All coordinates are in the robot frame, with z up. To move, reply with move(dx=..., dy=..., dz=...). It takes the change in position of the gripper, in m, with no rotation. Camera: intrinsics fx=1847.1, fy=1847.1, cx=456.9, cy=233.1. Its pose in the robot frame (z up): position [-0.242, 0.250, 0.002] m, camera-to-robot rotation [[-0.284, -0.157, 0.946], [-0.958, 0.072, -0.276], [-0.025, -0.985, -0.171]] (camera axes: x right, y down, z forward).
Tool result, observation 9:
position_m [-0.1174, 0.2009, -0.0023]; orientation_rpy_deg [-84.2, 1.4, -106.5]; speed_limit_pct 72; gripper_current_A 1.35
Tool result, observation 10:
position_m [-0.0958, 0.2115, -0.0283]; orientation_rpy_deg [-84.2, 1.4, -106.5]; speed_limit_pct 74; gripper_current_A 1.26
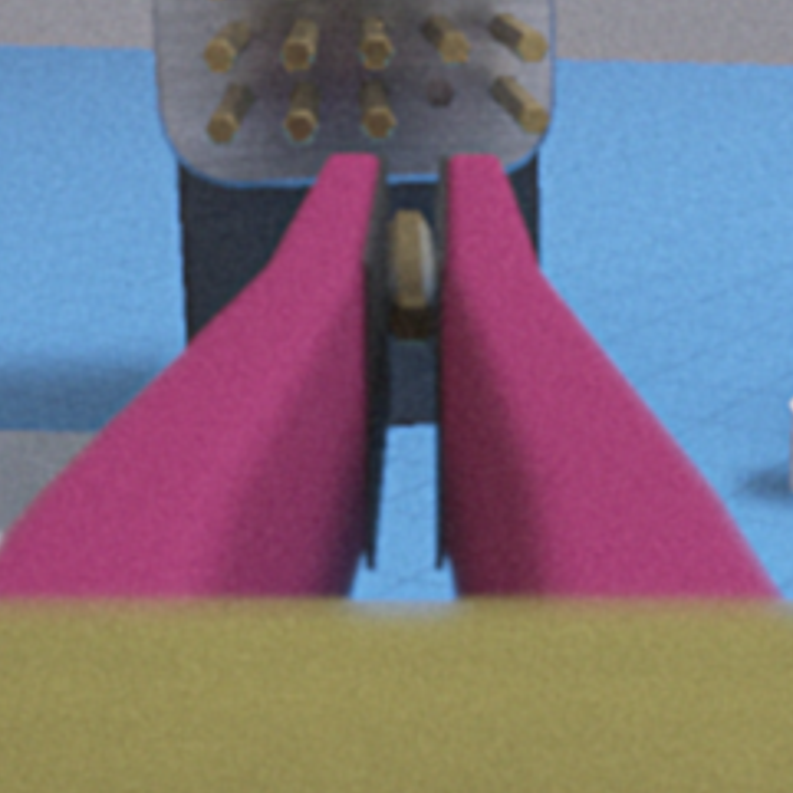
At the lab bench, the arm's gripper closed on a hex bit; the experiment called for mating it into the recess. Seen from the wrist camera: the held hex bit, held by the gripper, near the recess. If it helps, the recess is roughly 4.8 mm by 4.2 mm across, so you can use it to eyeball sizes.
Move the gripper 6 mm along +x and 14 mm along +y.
move(dx=0.0060, dy=0.0140, dz=0.0000)

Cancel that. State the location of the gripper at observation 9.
[-0.1174, 0.2009, -0.0023]

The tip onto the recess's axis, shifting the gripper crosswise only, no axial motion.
move(dx=-0.0017, dy=-0.0074, dz=0.0063)

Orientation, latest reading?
[-84.2, 1.4, -106.5]
